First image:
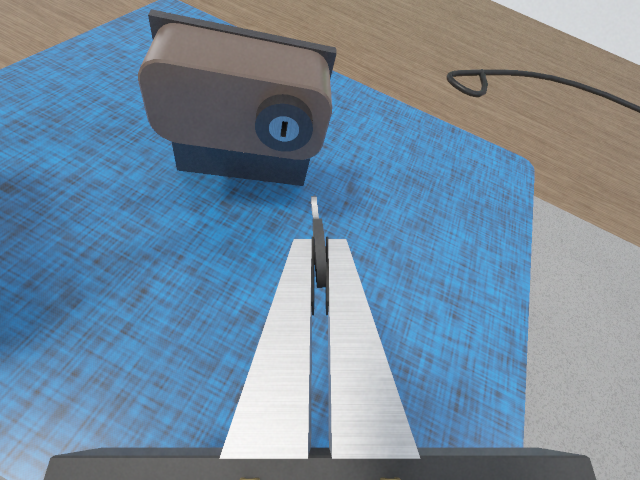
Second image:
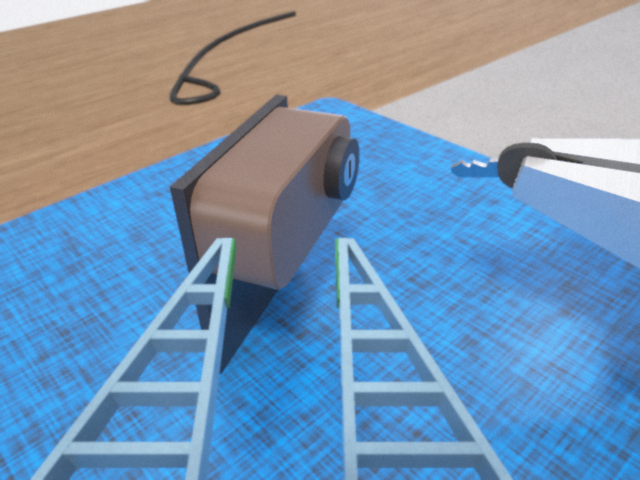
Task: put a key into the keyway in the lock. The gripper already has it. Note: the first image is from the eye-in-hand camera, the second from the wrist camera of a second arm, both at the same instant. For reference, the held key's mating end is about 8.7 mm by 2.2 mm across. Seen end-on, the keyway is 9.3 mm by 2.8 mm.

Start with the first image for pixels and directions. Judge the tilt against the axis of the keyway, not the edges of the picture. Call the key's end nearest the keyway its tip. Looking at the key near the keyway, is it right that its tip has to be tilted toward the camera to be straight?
Yes

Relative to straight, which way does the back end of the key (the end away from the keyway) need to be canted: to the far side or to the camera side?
Far side

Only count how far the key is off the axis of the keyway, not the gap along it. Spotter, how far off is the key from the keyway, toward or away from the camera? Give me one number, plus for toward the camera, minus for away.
-1 mm

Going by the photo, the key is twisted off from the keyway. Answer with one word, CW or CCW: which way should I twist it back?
CW

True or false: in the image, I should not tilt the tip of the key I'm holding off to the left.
True

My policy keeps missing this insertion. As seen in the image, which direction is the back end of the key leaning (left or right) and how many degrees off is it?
Right, 2 degrees

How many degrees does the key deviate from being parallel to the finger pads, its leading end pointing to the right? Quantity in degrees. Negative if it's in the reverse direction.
-4
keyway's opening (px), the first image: [284, 129]
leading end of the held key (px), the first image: [313, 198]
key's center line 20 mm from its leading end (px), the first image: [316, 230]
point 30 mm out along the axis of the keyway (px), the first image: [282, 173]
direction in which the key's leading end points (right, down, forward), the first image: [-0.08, -0.71, 0.70]
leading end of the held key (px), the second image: [451, 168]
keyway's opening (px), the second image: [349, 169]
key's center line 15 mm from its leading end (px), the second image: [486, 168]
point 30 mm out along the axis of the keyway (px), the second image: [415, 180]
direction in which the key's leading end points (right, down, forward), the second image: [-0.91, -0.03, 0.42]
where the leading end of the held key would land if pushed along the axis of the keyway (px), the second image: [359, 154]
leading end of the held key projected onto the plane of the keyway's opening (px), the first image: [311, 131]
